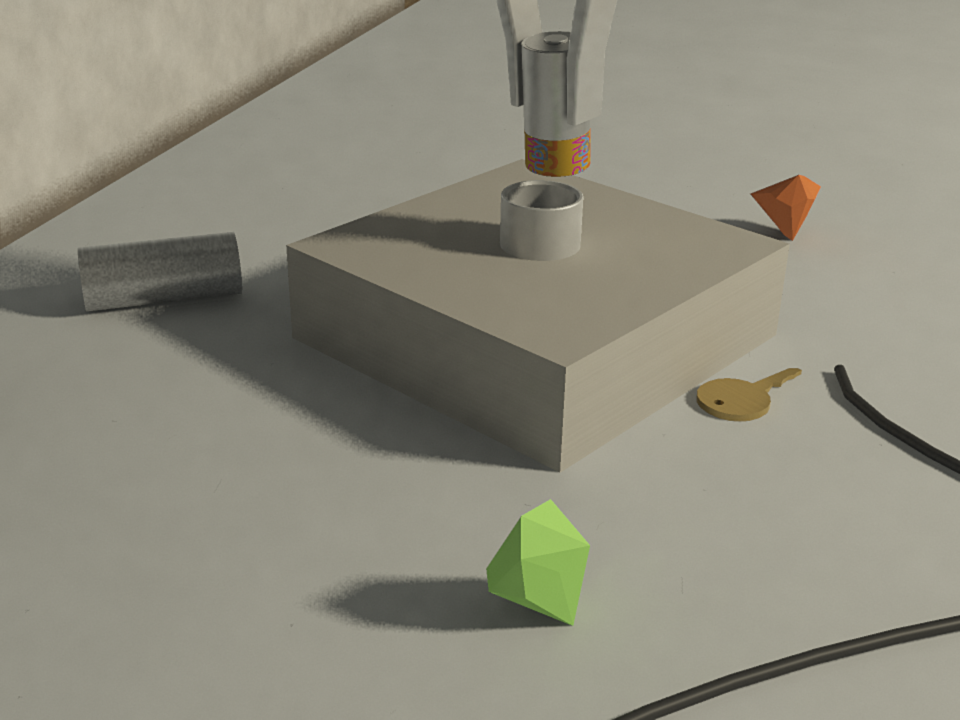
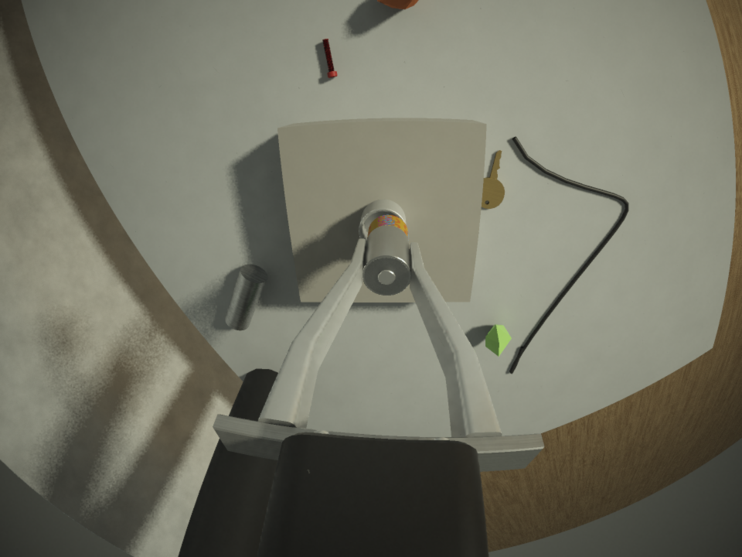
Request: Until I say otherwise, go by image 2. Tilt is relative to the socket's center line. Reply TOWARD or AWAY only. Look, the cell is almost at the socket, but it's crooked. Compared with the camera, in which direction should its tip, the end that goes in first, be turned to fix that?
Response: AWAY
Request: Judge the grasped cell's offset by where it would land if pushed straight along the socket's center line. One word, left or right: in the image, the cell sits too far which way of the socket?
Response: right
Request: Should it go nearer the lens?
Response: No
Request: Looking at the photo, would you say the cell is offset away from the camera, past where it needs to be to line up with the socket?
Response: No
